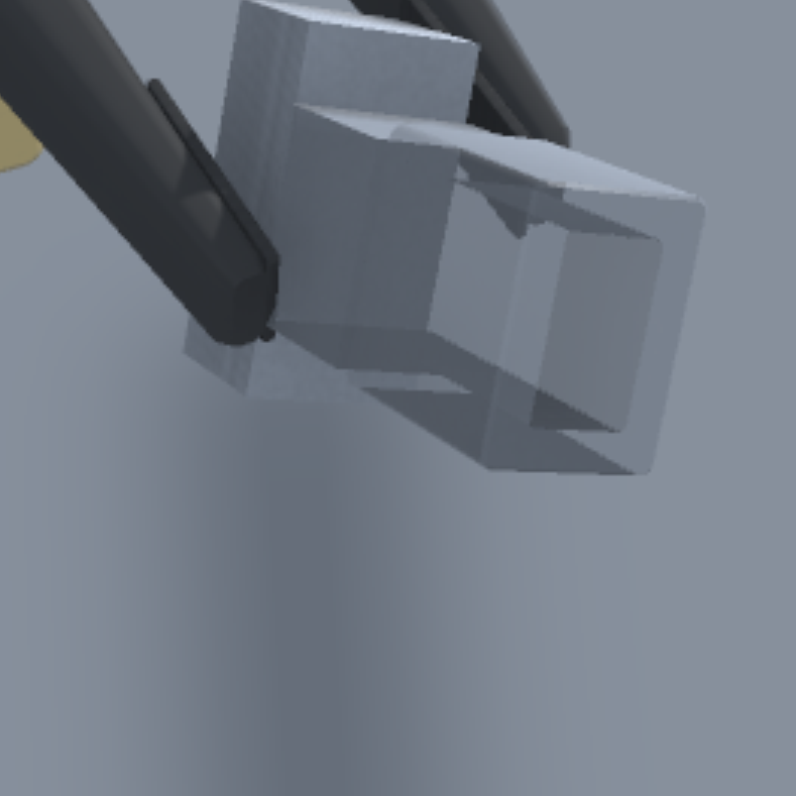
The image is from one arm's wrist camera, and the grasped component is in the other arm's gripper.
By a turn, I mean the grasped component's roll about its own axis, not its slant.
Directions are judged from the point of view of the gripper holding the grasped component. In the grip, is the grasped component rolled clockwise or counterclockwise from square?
counterclockwise
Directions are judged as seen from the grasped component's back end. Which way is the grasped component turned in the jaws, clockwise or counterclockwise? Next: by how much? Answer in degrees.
25° counterclockwise
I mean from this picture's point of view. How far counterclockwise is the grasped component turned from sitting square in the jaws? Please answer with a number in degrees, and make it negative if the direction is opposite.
-25
